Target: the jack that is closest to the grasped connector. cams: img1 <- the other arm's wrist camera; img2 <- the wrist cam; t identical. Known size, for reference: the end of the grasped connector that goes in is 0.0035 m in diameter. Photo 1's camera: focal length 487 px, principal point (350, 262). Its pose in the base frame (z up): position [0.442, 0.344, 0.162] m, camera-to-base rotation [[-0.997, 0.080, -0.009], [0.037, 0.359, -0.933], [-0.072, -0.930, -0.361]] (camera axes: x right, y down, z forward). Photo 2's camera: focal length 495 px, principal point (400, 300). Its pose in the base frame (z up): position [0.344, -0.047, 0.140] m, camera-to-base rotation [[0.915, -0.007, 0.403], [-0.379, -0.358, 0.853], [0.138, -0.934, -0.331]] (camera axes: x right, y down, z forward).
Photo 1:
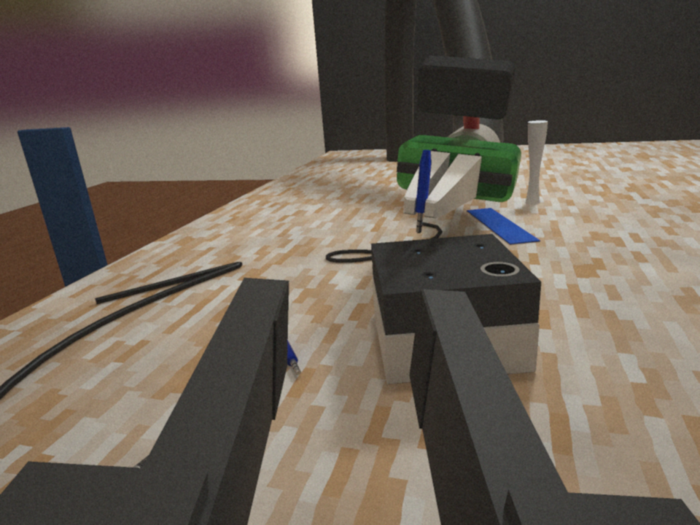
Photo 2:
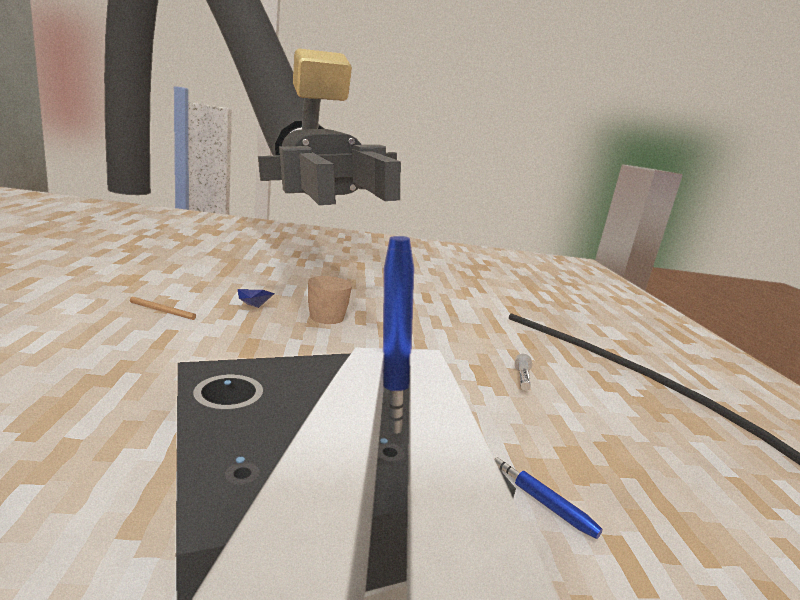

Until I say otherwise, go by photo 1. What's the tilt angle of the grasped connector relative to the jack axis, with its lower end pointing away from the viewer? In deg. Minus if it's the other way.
1
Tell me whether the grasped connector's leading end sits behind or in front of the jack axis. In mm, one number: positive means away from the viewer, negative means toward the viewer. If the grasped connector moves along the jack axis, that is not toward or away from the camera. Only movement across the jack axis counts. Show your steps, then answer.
Photo 1: lower end at (418, 232), jack at (417, 250)
Photo 2: lower end at (395, 431), jack at (390, 452)
Let g be the gap along the axis, d the offset away from photo 1's camera, and s the offset to the right in photo 1
s ≈ 1.0 mm
In photo 1 it looks 11.4 mm out along the axis: 0.94 g + 0.34 d = 11.4
In photo 2 it looks 5.4 mm out along the axis: 0.81 g - 0.56 d - 0.18 s = 5.4
Solving: g = 10.3 mm, d = 5.0 mm
So: 5.0
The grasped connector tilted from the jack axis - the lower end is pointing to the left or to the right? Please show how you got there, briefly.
Lower end at (418, 232)
50 mm back along its center line: (426, 152)
If it were straight, that would be at (416, 152)
The difference has a component of 9.8 px to the right
At about 1.71 px/mm, that's 9.8 / 1.71 = 5.7 mm
Its top leans asin(5.7 / 50) = 7° that way, so its lower end points to the left
So: left
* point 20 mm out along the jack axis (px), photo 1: (416, 220)
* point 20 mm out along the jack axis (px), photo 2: (400, 389)
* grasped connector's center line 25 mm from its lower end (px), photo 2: (397, 344)
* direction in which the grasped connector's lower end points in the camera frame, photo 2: [-0.02, 0.94, 0.34]
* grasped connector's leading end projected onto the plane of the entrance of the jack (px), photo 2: (390, 463)
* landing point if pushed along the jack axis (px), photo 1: (418, 248)
